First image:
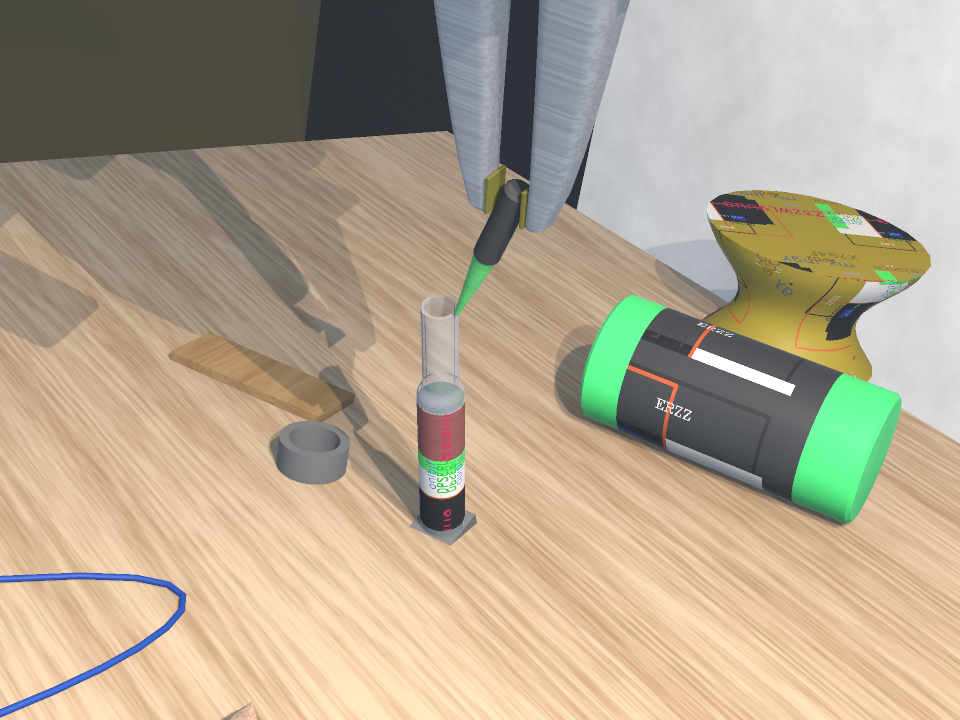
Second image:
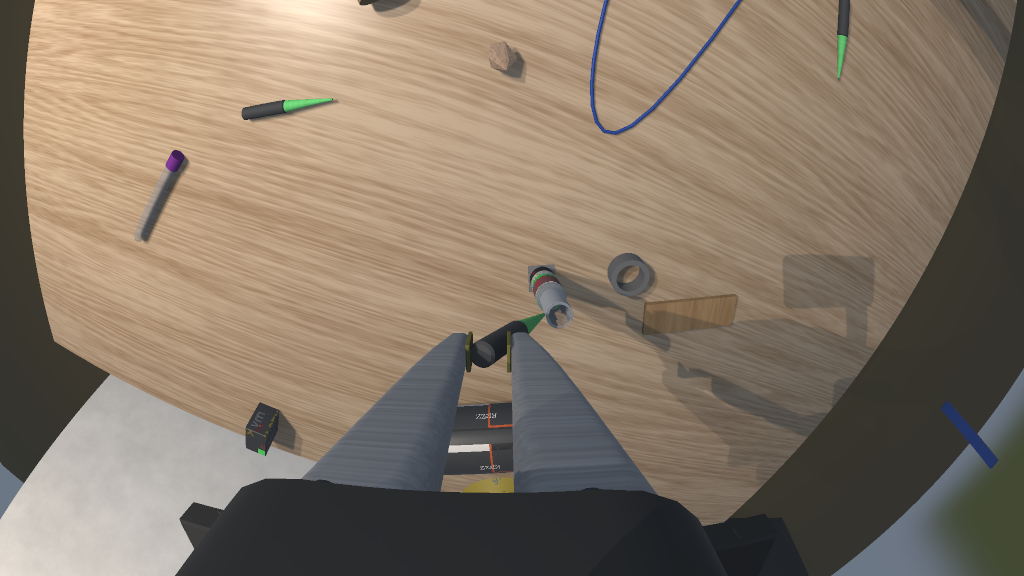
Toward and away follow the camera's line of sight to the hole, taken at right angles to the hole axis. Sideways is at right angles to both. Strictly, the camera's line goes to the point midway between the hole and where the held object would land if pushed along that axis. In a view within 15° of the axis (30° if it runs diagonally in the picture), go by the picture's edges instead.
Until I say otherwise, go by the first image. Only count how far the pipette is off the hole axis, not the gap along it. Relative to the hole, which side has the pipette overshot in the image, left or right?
Right

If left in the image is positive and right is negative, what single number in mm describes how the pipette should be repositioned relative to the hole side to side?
+6.4 mm

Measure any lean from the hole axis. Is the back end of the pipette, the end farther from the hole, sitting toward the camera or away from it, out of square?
Toward the camera

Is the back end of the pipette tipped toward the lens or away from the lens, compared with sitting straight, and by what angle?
Toward the lens, 15°

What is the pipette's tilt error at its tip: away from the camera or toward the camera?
The tip is off by 15° away from the camera.

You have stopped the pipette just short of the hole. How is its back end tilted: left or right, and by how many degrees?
Right, 16°

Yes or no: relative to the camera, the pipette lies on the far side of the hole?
No
